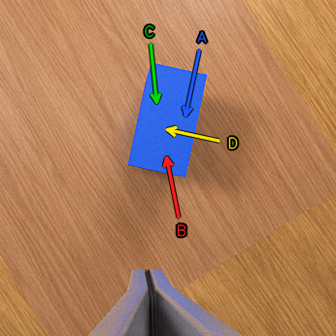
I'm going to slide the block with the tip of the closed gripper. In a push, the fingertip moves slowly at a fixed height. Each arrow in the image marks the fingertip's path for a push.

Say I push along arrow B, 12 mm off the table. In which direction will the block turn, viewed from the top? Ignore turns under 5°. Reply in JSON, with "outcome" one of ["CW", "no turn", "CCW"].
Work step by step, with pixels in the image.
The push goes from (178, 216) to (166, 157).
In the image, it goes mostly up.
The center of mass is at (163, 124). Projected to the push's height, it's at (160, 127).
The push's line passes through the center of mass.
Pushing up, through the center of mass, slides it with almost no turn.
Answer: {"outcome": "no turn"}
